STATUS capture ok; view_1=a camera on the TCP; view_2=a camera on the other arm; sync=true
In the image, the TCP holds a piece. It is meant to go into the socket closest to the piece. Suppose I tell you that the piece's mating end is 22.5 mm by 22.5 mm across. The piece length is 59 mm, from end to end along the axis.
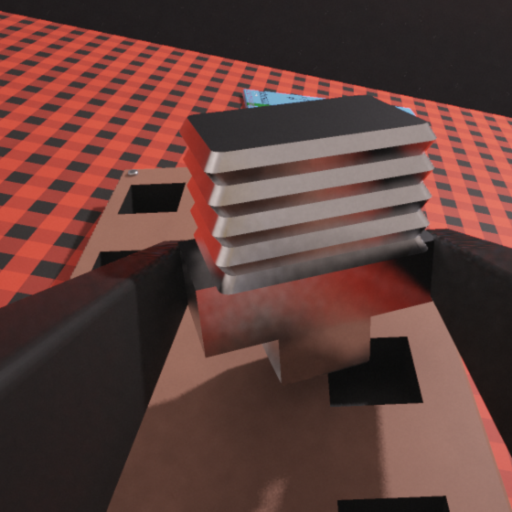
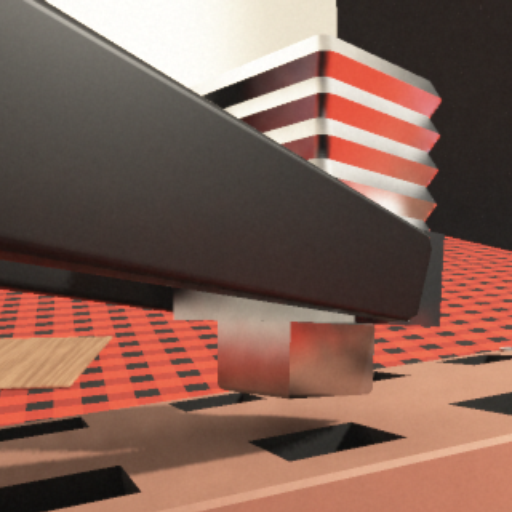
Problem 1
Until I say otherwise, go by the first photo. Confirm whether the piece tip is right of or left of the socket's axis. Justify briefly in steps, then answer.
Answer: Tip at (309, 348), socket at (371, 369)
Gap along the axis ≈ 7.4 mm
Pushed straight in, it lands at (310, 367)
Its miss has a component of 60.7 px left
Scale that way ≈ 3.84 px/mm
Offset = 60.7 / 3.84 = 15.8 mm
Final answer: left

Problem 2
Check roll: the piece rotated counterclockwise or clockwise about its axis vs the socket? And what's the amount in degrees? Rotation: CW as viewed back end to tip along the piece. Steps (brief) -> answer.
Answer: Across its tip, its midline runs from (269, 358) to (348, 338)
Matched to the socket, that would run from (267, 349) to (351, 346)
So it's rolled about 19° counterclockwise
Final answer: counterclockwise, 19°

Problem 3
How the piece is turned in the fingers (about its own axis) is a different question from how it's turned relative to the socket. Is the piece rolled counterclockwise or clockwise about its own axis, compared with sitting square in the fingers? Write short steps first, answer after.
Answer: Across its tip, its midline runs from (269, 358) to (348, 338)
Square in the fingers, that would run from (267, 349) to (351, 346)
So it's rolled about 19° counterclockwise
Final answer: counterclockwise

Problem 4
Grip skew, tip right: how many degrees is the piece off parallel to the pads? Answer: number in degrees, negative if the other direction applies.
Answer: -1

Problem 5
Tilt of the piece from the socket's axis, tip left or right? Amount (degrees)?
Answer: 0°

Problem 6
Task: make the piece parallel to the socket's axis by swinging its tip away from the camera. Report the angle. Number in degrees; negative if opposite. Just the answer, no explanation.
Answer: 8

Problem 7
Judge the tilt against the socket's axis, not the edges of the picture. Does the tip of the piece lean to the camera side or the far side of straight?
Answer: It leans to the camera side, by 8°.
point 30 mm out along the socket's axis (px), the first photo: (376, 280)
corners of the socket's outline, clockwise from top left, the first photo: (325, 339), (407, 336), (423, 403), (330, 407)
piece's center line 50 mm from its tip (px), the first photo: (303, 159)
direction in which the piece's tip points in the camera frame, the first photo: [0.03, 0.88, 0.47]
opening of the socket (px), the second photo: (324, 439)
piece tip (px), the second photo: (295, 392)
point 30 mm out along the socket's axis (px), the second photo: (306, 274)
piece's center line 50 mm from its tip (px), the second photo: (300, 136)
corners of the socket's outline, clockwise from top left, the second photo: (246, 441), (351, 421), (408, 437), (289, 461)
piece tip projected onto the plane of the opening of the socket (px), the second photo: (299, 427)

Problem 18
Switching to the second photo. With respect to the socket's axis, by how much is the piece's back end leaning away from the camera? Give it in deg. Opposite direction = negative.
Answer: 3

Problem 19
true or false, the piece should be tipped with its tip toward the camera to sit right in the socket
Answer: false

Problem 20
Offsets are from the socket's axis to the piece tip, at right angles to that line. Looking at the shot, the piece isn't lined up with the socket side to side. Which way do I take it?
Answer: Right

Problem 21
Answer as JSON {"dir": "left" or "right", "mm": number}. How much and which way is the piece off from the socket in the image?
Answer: {"dir": "left", "mm": 4.6}
